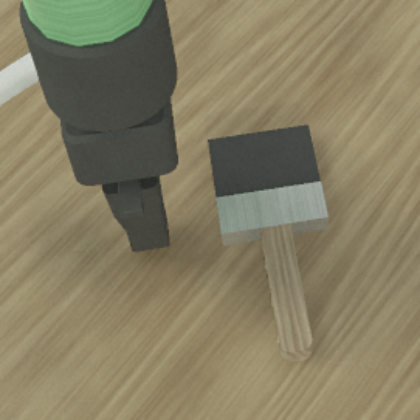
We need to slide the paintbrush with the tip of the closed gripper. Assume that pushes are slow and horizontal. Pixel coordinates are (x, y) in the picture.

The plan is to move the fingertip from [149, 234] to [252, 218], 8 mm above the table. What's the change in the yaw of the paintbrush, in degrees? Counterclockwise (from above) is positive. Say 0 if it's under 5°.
0
